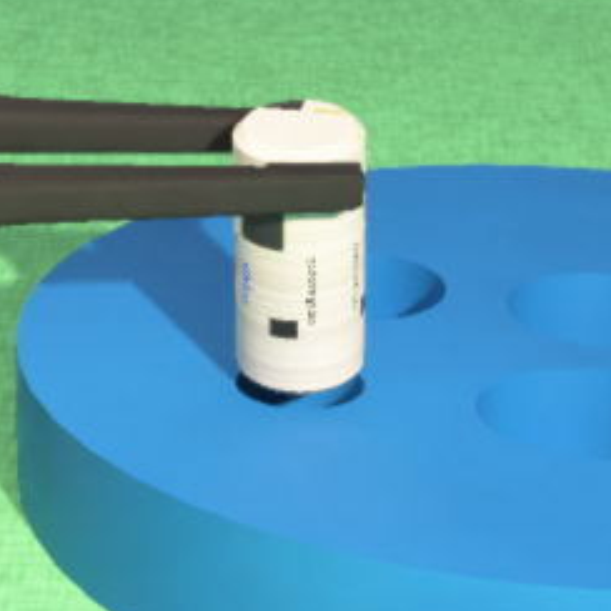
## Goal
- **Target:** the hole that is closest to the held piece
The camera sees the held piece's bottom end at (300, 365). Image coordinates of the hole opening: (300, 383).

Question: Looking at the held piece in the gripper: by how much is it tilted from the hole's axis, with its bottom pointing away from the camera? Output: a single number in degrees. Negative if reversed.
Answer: 10
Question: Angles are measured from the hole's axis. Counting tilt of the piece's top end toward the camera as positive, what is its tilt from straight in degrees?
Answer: 10°
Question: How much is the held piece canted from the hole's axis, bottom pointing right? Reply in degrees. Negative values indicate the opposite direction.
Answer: 2
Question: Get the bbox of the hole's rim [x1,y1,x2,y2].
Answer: [235, 358, 364, 409]
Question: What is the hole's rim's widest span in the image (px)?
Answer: 129 px
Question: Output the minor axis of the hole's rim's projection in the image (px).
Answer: 50 px
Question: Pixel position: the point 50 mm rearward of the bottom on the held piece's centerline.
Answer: (299, 136)
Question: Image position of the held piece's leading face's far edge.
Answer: (300, 338)
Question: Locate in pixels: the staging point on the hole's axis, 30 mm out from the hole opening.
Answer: (304, 238)
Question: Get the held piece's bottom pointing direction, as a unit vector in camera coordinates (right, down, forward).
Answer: [0.03, 0.87, 0.50]
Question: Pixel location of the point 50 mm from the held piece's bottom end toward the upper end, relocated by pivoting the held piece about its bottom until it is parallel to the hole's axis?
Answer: (308, 119)
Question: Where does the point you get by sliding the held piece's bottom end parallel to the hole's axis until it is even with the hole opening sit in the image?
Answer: (299, 383)
